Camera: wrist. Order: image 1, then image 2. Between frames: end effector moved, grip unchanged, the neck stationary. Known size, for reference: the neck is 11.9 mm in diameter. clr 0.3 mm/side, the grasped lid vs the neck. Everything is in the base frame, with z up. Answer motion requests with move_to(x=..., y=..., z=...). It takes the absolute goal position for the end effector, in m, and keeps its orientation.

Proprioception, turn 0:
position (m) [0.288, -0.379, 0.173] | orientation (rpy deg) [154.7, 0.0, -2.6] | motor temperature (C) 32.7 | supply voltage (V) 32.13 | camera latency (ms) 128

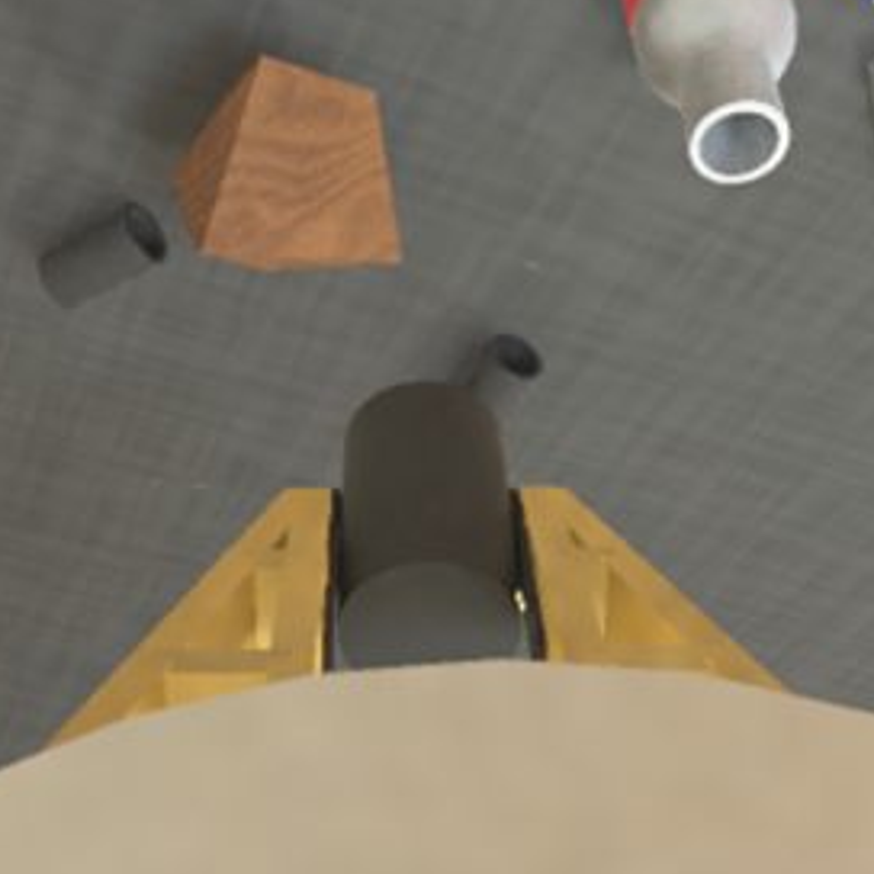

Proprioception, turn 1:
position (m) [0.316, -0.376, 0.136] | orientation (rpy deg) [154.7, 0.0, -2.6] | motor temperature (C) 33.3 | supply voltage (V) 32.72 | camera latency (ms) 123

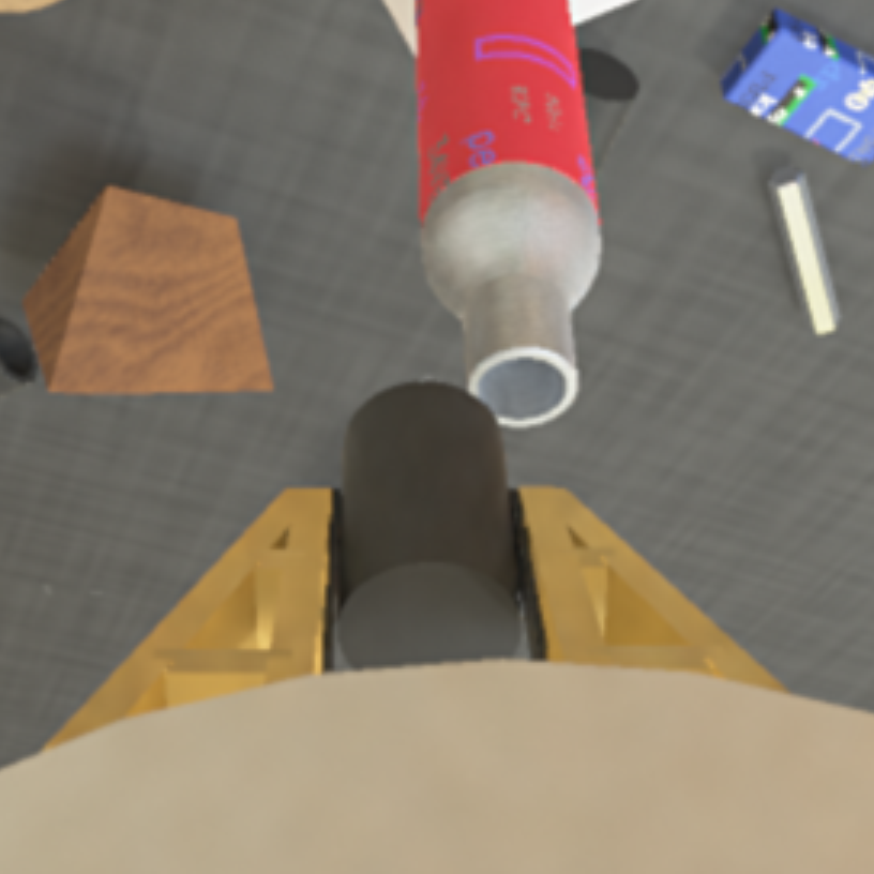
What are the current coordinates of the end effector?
[0.316, -0.376, 0.136]
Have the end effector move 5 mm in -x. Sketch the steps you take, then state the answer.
Now at [0.316, -0.376, 0.136]
Move by [-0.005, 0.000, 0.000]
x: 0.316 - 0.005 = 0.311
y: -0.376 + 0.000 = -0.376
z: 0.136 + 0.000 = 0.136
Answer: move_to(x=0.311, y=-0.376, z=0.136)
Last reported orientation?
[154.7, 0.0, -2.6]
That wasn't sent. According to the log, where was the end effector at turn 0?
[0.288, -0.379, 0.173]
